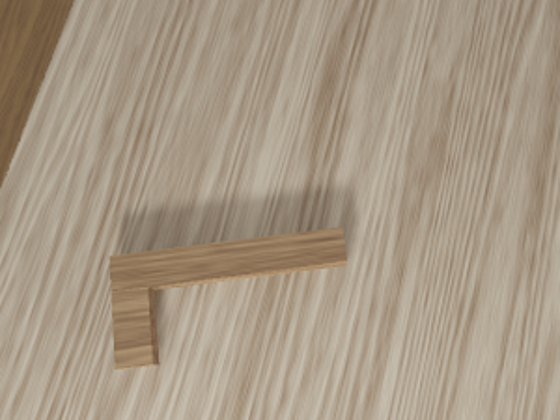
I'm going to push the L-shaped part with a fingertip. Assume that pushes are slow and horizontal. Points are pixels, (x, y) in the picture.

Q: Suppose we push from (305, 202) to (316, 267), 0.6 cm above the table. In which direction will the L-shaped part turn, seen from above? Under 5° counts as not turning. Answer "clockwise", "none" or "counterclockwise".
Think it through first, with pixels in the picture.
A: In the picture, it goes mostly down.
The center of mass is at (207, 277).
The push's line passes right of the center of mass.
Pushing down, right of the center of mass, turns it clockwise.
Answer: clockwise
